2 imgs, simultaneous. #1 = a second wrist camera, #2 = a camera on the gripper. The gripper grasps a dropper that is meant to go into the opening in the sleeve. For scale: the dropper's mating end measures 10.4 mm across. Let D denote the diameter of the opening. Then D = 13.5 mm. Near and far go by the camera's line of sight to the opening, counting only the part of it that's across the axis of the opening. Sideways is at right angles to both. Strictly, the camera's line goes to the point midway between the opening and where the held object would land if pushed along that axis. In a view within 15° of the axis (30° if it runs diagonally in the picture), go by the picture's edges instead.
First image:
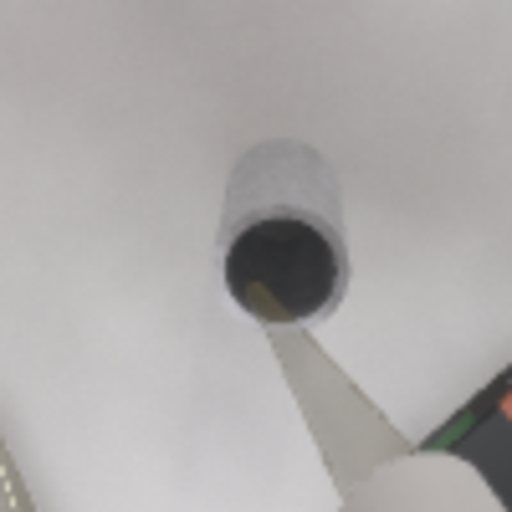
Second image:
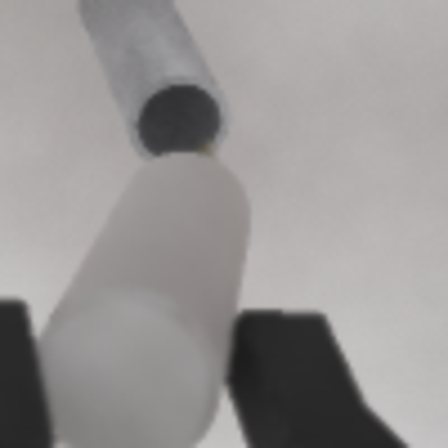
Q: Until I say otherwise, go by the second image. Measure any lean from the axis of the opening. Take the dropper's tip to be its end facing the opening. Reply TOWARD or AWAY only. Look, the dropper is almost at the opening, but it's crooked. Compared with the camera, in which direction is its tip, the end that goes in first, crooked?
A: AWAY

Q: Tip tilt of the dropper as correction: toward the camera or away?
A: As correction, the tip should be tilted 24° toward the camera.

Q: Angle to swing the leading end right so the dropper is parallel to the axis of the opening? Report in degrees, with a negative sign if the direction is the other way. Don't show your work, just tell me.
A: -8

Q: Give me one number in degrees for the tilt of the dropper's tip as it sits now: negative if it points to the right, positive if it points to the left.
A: -8°
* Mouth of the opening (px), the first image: [280, 271]
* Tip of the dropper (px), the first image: [254, 289]
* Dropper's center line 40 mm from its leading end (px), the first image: [382, 481]
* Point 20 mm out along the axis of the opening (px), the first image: [279, 314]
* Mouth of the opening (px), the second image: [179, 123]
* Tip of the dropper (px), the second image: [209, 147]
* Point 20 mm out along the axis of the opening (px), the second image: [208, 186]
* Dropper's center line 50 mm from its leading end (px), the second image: [182, 223]
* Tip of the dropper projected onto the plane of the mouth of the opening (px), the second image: [198, 123]
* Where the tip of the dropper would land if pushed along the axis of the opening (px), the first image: [255, 272]

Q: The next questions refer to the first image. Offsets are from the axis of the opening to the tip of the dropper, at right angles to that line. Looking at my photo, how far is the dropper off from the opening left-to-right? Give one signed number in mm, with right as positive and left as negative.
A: -3.1 mm

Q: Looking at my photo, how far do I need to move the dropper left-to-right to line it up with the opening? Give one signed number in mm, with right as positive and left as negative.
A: +3.1 mm
